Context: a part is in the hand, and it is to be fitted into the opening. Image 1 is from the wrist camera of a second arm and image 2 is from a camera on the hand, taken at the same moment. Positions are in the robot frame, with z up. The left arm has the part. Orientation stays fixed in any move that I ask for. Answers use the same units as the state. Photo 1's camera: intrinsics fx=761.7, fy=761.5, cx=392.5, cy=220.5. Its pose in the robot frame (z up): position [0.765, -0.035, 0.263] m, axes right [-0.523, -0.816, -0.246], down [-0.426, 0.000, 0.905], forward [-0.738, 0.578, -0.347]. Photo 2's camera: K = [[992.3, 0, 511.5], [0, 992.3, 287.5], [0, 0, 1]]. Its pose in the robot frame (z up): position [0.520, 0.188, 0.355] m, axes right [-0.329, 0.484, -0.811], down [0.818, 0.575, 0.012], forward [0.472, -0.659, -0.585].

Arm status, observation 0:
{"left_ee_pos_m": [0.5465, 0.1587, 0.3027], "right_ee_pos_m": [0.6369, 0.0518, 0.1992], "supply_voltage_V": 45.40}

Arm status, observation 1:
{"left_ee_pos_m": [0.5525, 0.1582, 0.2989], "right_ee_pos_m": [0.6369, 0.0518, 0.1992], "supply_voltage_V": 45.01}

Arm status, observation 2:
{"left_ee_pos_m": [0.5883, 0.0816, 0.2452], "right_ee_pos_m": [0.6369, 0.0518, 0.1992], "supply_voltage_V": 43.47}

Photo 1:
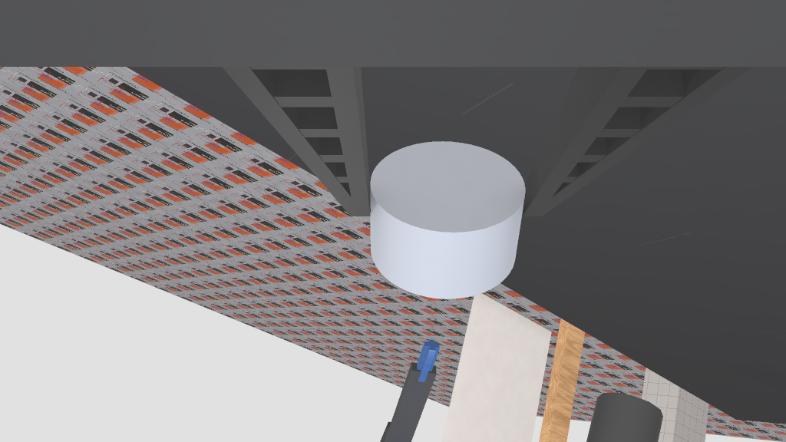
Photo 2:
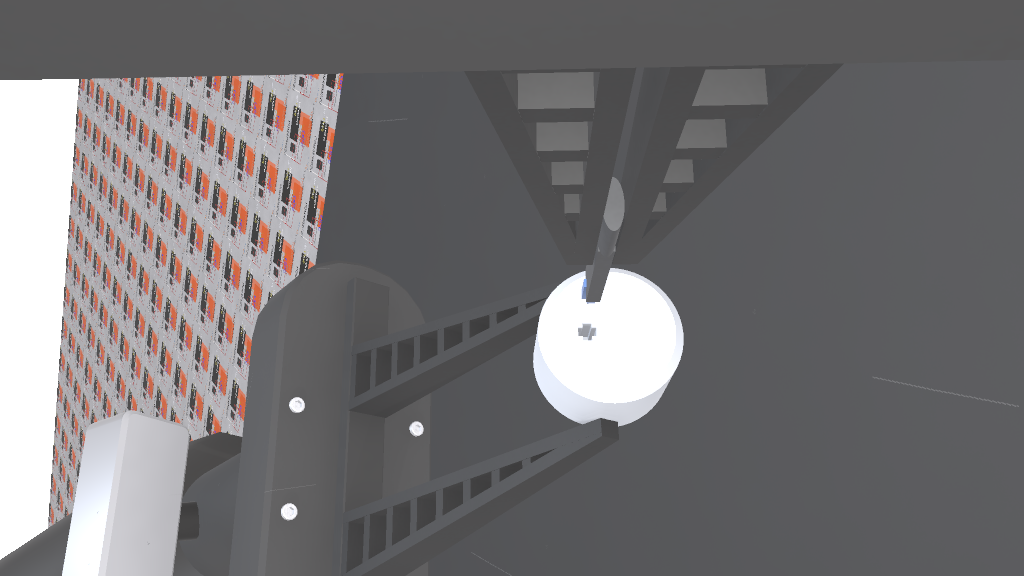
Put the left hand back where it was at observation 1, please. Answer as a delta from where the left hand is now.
[-0.0358, 0.0766, 0.0537]
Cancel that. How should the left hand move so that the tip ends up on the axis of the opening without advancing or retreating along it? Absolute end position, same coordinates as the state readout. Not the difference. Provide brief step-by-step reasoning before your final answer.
Now at [0.5883, 0.0816, 0.2452]
Move by [-0.0012, -0.0001, -0.0018]
x: 0.5883 - 0.0012 = 0.5871
y: 0.0816 - 0.0001 = 0.0815
z: 0.2452 - 0.0018 = 0.2434
Answer: [0.5871, 0.0815, 0.2434]
